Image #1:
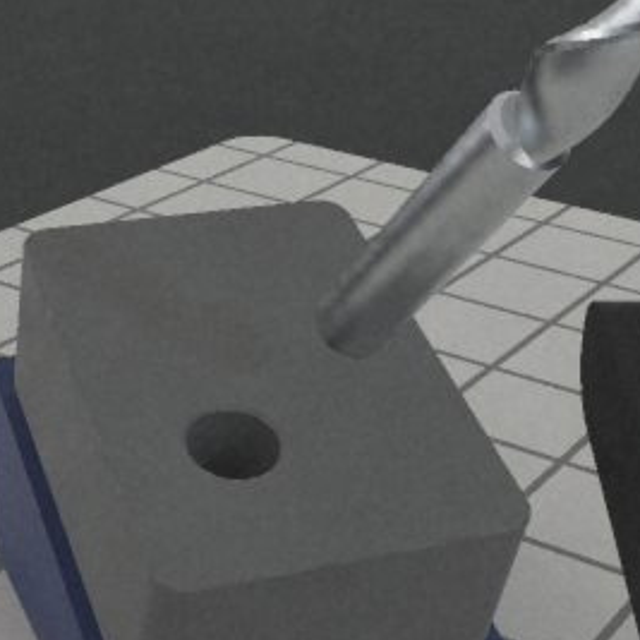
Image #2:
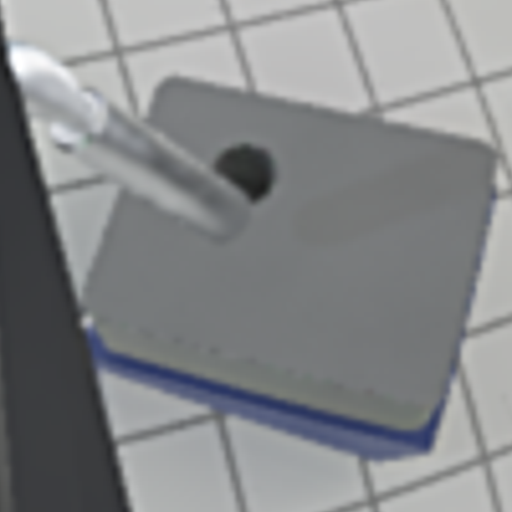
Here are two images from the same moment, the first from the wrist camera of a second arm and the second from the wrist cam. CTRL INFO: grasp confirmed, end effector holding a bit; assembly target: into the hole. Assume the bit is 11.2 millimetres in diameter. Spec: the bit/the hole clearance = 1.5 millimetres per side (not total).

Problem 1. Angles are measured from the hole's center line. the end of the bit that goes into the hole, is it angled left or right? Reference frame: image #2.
right

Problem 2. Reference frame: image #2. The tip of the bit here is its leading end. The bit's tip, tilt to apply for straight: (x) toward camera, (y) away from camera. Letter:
y

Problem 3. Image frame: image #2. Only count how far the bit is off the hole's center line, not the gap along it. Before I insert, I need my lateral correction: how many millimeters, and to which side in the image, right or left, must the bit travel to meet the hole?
4.6 mm, right

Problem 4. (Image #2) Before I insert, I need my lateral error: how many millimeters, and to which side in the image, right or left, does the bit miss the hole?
4.6 mm, left

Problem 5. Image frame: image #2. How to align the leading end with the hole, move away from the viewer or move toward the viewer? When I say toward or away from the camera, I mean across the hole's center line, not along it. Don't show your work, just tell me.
Away

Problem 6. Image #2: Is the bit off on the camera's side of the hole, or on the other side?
the camera's side
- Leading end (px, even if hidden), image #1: [347, 327]
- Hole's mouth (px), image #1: [234, 441]
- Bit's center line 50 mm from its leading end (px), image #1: [519, 141]
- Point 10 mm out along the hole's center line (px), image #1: [243, 391]
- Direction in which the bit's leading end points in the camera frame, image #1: [-0.38, 0.46, 0.80]
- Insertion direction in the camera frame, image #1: [-0.15, 0.76, 0.64]
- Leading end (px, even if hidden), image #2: [227, 217]
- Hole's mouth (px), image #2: [243, 173]
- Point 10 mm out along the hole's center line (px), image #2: [240, 155]
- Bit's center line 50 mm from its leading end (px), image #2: [86, 125]
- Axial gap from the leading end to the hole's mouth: 17.4 mm
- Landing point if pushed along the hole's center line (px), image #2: [233, 245]
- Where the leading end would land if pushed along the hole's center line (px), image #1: [327, 413]
